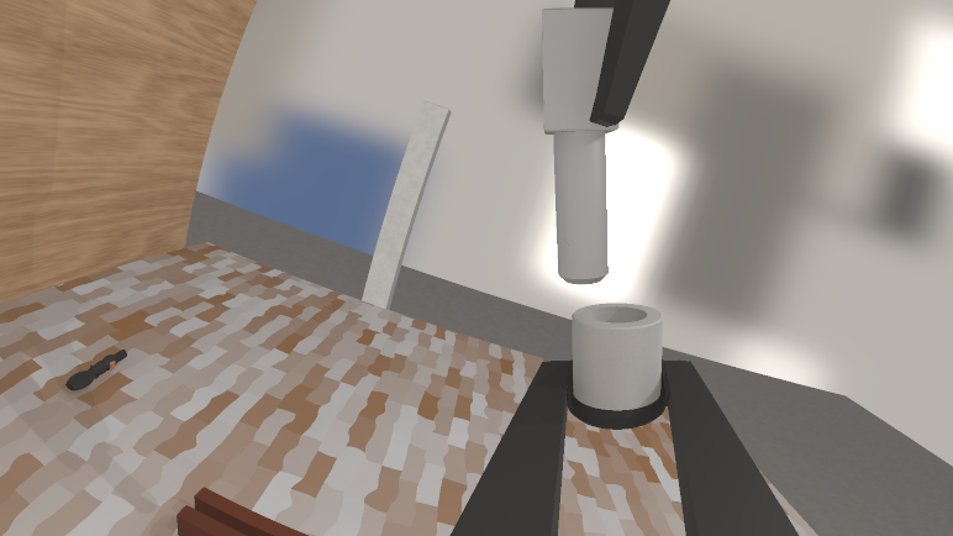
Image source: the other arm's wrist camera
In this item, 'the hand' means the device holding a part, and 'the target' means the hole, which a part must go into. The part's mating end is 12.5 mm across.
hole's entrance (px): (617, 314)
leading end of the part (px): (583, 280)
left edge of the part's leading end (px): (565, 280)
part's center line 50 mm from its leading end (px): (577, 76)
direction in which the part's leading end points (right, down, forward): [0.02, 0.98, 0.20]
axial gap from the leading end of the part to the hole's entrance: 8.0 mm
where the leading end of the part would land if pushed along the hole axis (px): (583, 310)
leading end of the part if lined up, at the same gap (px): (617, 282)
